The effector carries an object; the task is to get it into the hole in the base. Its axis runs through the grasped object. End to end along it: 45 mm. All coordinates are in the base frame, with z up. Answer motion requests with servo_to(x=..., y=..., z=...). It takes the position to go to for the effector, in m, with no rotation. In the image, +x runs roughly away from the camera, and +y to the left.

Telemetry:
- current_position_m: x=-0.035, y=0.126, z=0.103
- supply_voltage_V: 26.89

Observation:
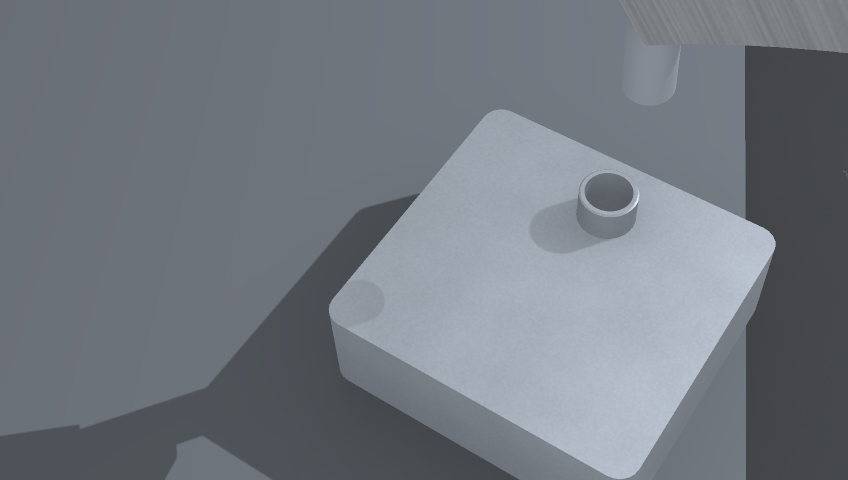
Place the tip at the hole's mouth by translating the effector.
servo_to(x=-0.035, y=0.132, z=0.065)
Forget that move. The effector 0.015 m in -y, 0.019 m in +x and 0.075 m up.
servo_to(x=-0.016, y=0.111, z=0.178)
